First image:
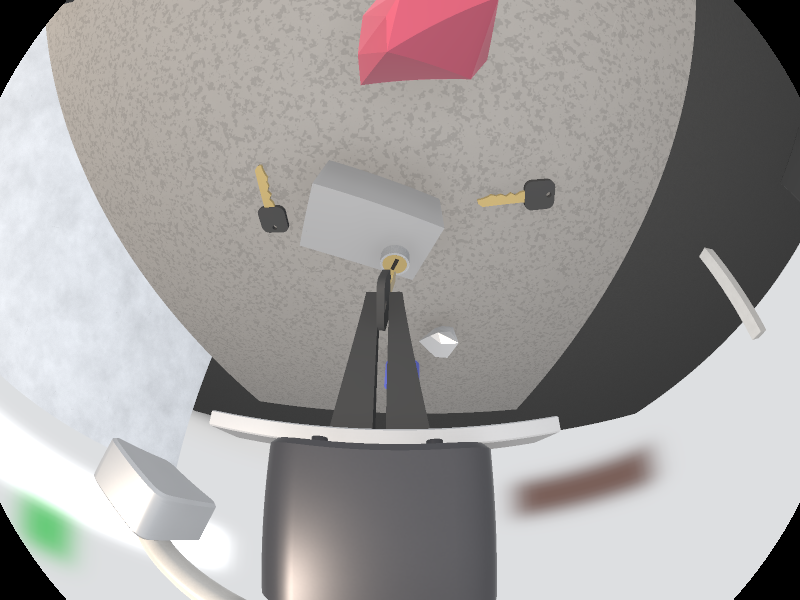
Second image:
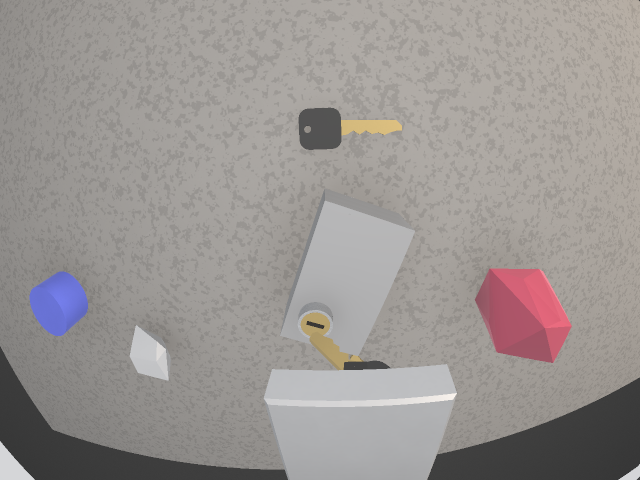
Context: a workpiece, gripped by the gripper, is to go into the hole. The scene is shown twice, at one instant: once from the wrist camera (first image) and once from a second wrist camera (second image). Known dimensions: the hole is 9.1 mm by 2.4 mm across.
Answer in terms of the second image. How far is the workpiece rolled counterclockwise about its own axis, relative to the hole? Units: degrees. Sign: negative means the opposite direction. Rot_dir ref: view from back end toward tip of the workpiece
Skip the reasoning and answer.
22

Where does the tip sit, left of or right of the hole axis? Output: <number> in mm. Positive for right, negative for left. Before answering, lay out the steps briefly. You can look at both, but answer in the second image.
Tip at (314, 334), hole at (315, 325)
Gap along the axis ≈ 8.1 mm
Pushed straight in, it lands at (315, 325)
Its miss has a component of 0.0 px left
Scale that way ≈ 2.01 px/mm
Offset = 0.0 / 2.01 = 0.0 mm
Answer: 0.0

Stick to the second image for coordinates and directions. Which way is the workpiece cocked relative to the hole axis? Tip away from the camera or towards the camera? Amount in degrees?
away, 6°

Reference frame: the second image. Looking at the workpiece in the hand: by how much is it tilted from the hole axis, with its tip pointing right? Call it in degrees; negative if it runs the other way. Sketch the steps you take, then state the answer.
Tip at (314, 334)
20 mm back along its center line: (336, 354)
If it were straight, that would be at (313, 360)
The difference has a component of 22.5 px right
At about 2.35 px/mm, that's 22.5 / 2.35 = 9.6 mm
Its back end leans asin(9.6 / 20) = 29° that way, so its tip points left
Answer: -29

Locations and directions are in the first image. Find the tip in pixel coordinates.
(393, 273)

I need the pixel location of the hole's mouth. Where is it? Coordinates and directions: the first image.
(394, 264)

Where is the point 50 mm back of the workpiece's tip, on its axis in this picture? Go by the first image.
(382, 303)

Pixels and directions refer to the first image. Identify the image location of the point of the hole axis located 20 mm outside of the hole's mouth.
(392, 288)

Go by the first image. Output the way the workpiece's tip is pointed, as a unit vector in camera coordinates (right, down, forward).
[0.07, -0.33, 0.94]

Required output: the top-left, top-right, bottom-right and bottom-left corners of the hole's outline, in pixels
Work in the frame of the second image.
(307, 320), (324, 325), (323, 329), (305, 324)

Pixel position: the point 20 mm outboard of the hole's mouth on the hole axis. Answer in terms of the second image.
(314, 349)

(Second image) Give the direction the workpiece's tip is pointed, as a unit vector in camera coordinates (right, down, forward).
[-0.47, -0.20, 0.86]

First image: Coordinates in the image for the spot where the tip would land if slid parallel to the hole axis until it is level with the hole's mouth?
(394, 264)
